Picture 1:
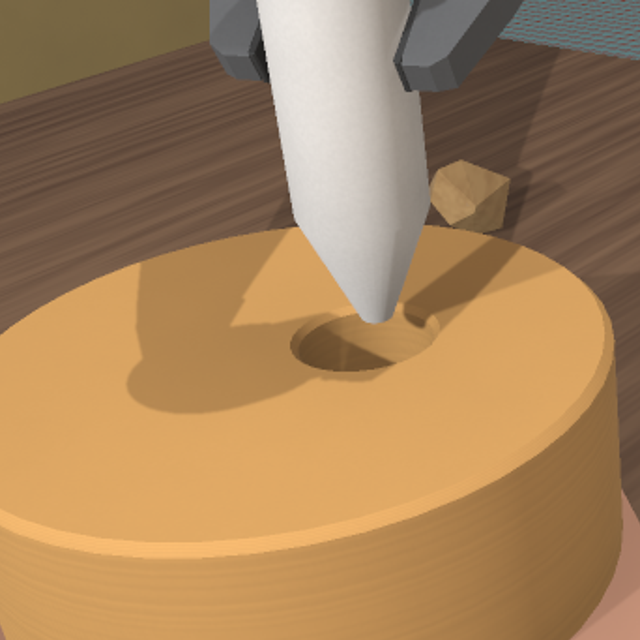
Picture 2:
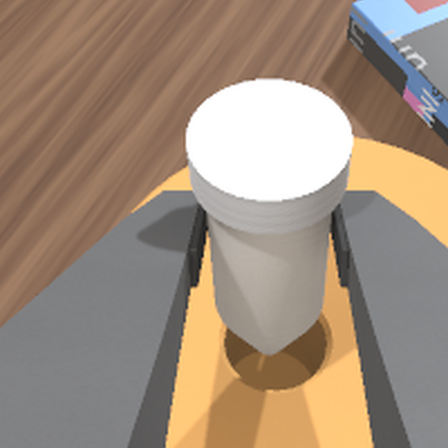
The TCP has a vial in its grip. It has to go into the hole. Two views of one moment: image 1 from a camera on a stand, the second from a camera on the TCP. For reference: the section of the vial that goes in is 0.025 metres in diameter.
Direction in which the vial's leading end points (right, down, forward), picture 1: [0.04, 0.81, 0.58]
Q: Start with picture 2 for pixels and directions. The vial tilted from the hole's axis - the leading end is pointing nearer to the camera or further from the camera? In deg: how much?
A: Nearer, 2°
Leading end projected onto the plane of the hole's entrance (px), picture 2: (268, 349)
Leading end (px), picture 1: (377, 315)
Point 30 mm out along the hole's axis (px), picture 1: (340, 186)
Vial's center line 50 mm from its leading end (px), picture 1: (341, 57)
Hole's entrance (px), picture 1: (365, 335)
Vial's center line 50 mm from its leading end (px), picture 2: (269, 221)
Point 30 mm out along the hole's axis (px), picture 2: (282, 277)
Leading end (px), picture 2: (269, 343)
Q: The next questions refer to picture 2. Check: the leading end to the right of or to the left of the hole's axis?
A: Left
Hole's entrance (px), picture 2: (275, 339)
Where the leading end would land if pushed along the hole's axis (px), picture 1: (379, 329)
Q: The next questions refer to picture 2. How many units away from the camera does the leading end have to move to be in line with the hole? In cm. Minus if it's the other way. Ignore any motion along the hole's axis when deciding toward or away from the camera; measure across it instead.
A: 0.3
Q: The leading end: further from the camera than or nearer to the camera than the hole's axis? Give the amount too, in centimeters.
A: Nearer, 0.3 cm
